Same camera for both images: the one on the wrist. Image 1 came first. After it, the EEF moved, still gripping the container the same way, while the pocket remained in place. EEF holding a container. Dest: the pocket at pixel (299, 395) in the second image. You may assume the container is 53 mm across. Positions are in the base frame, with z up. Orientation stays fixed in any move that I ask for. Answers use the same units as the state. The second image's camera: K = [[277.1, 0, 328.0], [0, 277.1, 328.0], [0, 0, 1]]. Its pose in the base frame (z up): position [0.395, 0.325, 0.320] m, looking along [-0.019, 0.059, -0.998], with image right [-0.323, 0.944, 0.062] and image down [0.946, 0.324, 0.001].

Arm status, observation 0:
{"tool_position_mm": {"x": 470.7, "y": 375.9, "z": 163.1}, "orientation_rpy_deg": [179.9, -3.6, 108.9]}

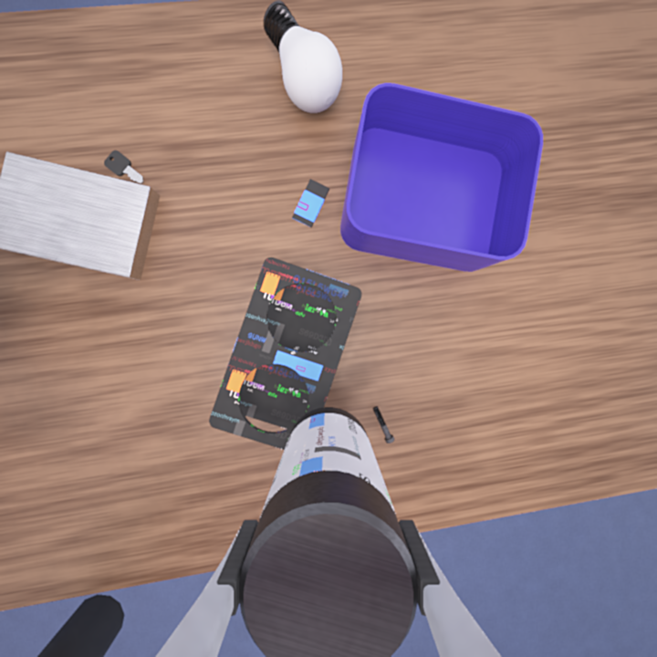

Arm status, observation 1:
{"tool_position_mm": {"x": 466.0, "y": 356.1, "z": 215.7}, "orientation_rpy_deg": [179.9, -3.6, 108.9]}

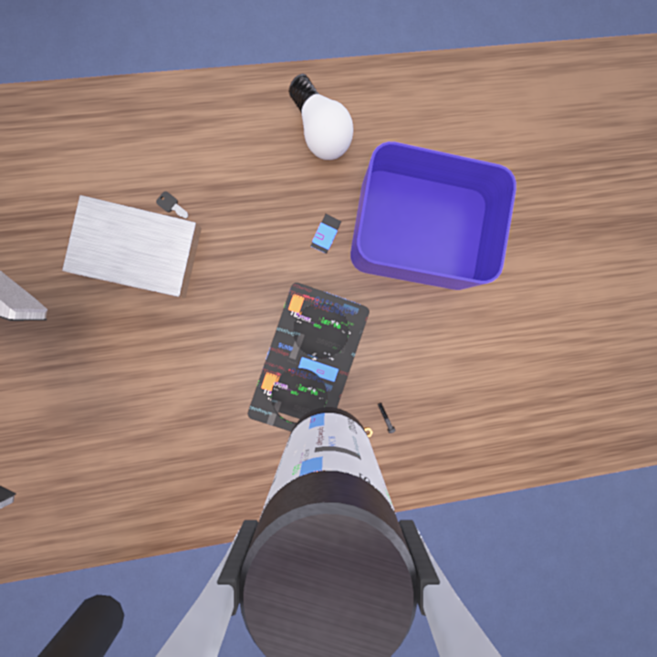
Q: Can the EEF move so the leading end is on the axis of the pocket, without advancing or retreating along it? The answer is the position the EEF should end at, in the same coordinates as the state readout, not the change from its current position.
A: {"x": 462.0, "y": 330.2, "z": 215.7}
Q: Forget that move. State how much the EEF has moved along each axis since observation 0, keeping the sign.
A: {"x": -4.7, "y": -19.8, "z": 52.6}
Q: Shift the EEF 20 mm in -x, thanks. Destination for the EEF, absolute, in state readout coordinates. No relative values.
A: {"x": 446.0, "y": 356.1, "z": 215.7}
